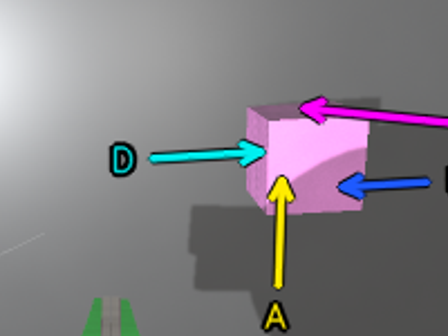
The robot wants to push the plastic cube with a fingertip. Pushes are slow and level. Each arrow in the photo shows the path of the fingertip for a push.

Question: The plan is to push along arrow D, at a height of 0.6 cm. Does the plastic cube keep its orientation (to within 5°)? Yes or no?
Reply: Yes
